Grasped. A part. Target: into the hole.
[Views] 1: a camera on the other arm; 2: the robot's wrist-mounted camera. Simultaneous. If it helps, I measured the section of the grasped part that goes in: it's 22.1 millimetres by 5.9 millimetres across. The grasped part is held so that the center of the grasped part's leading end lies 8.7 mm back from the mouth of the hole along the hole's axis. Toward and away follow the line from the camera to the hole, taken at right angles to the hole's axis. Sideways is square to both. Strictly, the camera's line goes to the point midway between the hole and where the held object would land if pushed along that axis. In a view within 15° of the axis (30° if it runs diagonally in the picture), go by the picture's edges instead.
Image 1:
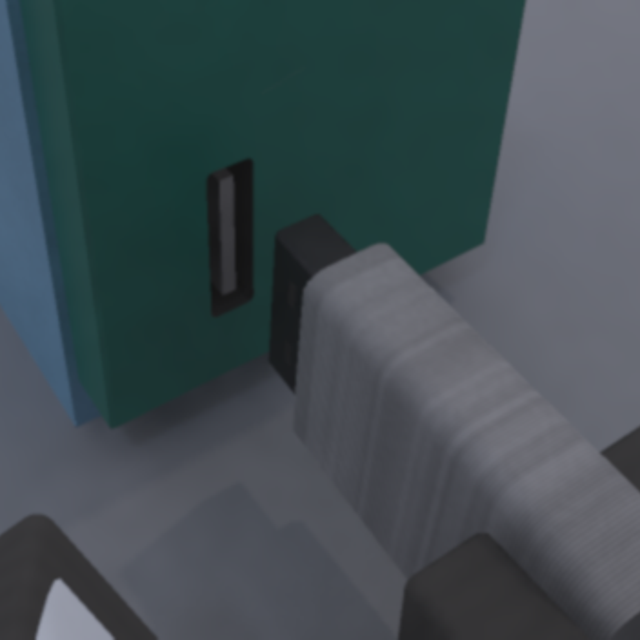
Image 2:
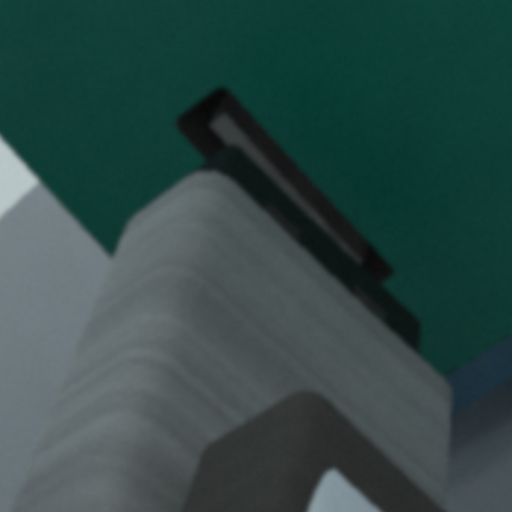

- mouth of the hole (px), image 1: (231, 241)
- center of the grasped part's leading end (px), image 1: (292, 290)
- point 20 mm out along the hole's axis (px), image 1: (338, 353)
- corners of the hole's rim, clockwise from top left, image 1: (205, 175), (253, 155), (254, 299), (211, 319)
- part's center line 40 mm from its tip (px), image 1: (562, 600)
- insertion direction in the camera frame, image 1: [-0.51, -0.48, 0.72]
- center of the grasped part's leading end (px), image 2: (305, 254)
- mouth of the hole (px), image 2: (285, 199)
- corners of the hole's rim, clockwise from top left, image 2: (170, 121), (223, 82), (398, 272), (344, 307)
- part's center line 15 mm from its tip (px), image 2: (279, 373)
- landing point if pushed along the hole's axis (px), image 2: (321, 201)
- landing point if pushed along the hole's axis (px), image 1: (249, 246)

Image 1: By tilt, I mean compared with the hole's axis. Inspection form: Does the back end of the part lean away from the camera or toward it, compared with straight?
The back end leans 3° away from the camera.

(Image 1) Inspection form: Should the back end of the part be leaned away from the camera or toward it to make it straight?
The back end should be leaned 3° toward the camera.

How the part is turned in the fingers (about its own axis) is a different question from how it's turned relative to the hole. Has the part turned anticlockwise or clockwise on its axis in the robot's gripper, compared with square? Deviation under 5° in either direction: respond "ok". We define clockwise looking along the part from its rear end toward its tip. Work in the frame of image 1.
ok

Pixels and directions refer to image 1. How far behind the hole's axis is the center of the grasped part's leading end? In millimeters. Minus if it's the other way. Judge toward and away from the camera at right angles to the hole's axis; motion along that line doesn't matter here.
3.0

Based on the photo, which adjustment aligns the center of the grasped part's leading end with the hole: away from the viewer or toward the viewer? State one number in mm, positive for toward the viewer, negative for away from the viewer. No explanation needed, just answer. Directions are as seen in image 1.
3.0

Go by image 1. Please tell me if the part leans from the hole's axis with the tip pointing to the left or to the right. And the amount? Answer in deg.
right, 3°

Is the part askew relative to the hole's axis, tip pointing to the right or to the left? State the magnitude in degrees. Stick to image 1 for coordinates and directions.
right, 3°

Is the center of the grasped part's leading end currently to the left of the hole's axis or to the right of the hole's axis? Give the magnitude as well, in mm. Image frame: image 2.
right, 3.0 mm
